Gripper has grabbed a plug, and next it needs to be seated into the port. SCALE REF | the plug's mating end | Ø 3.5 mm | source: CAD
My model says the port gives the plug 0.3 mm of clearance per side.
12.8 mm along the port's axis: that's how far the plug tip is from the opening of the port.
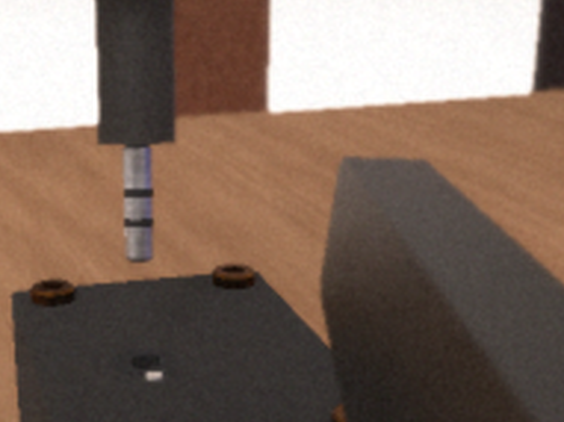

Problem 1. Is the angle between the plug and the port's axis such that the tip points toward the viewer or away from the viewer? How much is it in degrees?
Toward, 11°
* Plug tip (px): (139, 261)
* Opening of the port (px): (145, 362)
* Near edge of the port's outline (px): (145, 368)
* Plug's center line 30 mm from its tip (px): (133, 3)
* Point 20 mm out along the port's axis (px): (141, 205)
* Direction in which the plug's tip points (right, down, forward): [0.02, 0.98, 0.18]
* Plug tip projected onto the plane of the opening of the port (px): (142, 358)
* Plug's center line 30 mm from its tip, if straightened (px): (133, 4)
